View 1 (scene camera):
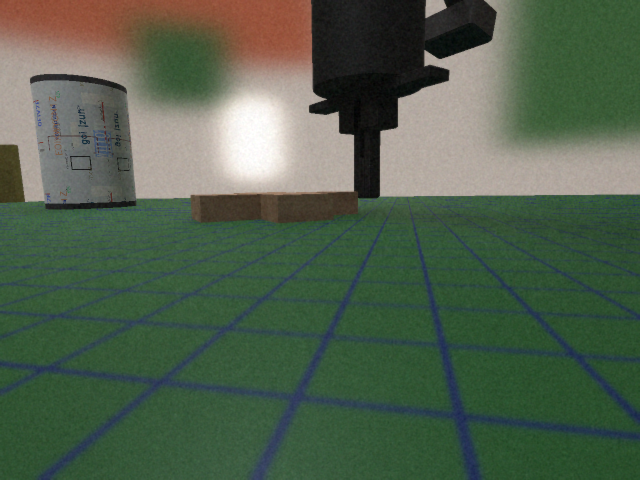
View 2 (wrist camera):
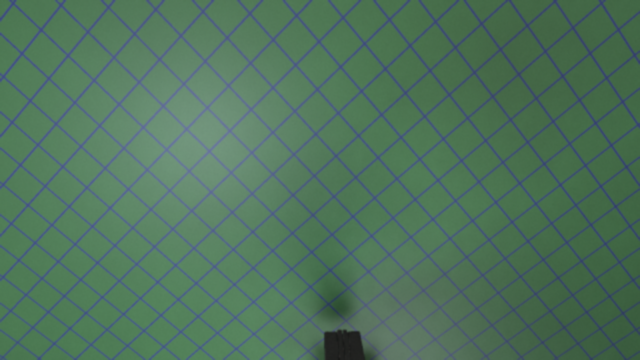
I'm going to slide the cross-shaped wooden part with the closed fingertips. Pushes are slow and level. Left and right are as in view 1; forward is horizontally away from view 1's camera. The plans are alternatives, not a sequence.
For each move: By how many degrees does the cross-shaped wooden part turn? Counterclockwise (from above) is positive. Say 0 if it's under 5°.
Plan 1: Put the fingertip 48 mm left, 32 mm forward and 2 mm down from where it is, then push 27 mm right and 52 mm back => -21
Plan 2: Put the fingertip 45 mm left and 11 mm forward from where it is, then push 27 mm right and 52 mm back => -40
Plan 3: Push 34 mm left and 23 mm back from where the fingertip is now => 0
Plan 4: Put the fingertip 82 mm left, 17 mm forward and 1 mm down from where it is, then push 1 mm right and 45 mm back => 23
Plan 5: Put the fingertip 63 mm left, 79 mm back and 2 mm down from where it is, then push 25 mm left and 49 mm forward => -41
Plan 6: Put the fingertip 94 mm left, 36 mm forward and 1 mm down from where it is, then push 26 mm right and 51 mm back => 0
